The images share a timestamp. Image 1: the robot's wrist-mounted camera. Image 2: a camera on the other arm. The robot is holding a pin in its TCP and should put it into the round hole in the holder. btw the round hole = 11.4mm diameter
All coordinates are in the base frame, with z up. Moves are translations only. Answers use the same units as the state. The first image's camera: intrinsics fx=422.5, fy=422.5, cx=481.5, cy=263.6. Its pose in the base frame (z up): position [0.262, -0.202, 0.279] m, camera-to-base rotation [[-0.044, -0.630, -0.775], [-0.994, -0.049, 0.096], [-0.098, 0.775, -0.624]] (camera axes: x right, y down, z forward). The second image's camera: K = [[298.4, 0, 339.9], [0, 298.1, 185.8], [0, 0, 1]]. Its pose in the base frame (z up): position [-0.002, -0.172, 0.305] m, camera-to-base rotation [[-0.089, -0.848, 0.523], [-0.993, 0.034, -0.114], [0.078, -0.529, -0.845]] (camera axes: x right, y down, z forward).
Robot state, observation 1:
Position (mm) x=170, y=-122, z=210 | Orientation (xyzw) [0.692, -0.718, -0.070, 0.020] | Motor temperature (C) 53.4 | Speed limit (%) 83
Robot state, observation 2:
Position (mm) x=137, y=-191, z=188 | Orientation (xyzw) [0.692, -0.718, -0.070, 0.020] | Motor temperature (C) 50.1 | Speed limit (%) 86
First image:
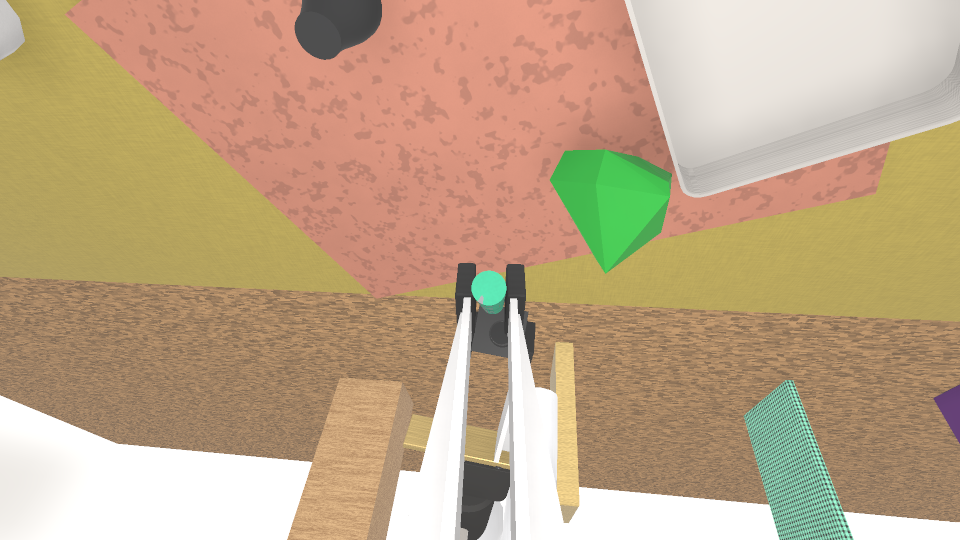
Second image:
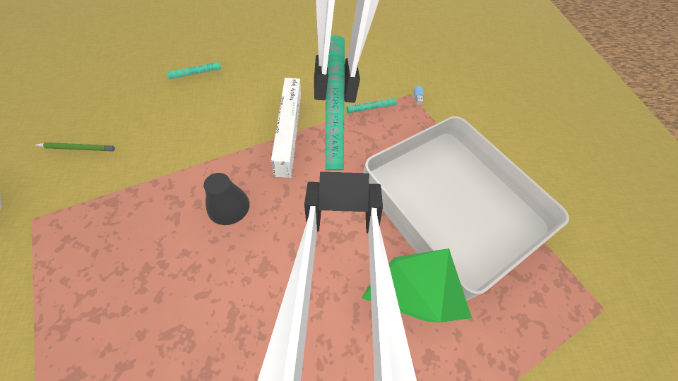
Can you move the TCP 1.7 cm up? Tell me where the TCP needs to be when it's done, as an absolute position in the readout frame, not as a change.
x=137, y=-191, z=205

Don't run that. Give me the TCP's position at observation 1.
x=170, y=-122, z=210

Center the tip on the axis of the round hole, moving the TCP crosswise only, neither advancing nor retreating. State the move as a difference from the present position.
x=-8, y=-5, z=12
